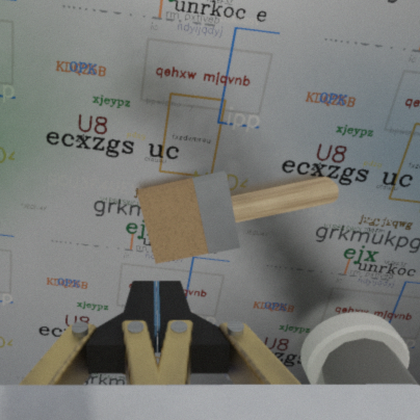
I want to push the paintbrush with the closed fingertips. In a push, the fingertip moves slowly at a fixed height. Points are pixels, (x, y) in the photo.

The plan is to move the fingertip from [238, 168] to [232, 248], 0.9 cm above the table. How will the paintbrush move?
It slides, and turns clockwise by about 25° (seen from above).
